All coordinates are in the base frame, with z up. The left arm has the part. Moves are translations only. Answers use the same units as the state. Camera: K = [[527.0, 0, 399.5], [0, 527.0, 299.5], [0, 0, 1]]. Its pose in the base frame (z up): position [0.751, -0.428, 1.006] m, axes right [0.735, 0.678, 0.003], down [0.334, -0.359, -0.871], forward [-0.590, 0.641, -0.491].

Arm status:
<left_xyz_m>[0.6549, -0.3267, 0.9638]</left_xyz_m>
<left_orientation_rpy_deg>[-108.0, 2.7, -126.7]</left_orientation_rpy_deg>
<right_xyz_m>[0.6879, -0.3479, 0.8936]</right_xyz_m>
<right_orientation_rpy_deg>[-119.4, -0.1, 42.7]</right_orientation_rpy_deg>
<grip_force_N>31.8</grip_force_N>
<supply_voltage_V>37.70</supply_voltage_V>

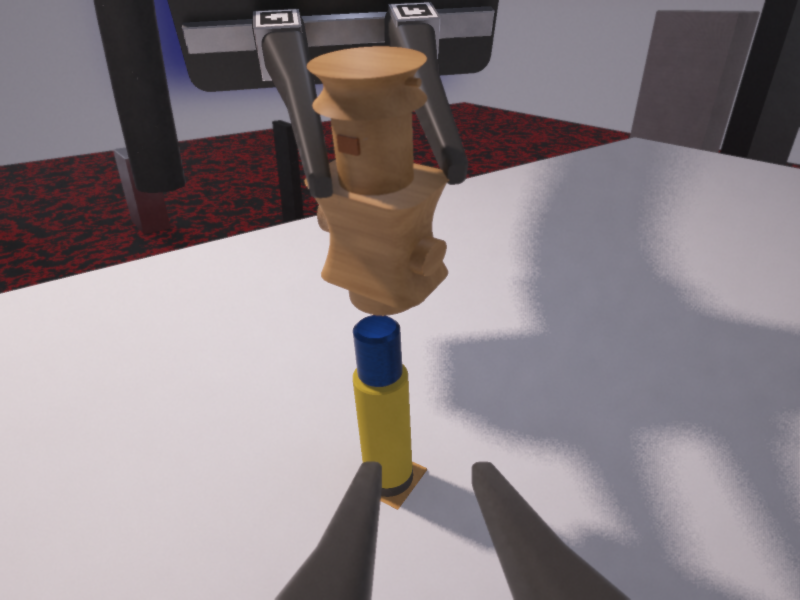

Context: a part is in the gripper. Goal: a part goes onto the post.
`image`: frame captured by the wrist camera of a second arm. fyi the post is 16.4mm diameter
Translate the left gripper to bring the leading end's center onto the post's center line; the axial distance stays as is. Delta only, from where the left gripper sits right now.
[-0.0025, -0.0031, -0.0002]
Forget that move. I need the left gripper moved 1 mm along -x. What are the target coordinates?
[0.6539, -0.3267, 0.9638]
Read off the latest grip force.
31.8 N
